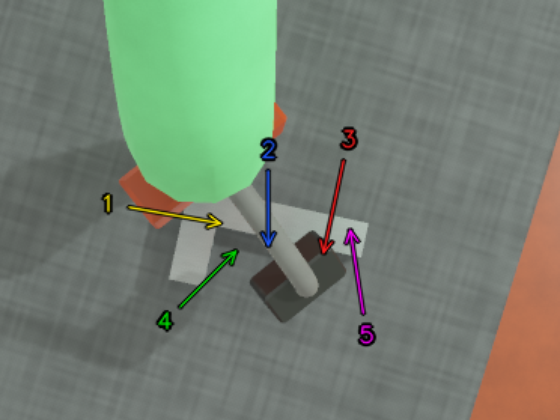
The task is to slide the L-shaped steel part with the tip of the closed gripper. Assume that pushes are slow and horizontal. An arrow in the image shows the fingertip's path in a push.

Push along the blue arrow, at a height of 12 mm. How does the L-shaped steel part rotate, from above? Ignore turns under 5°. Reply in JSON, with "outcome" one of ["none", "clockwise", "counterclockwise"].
{"outcome": "clockwise"}
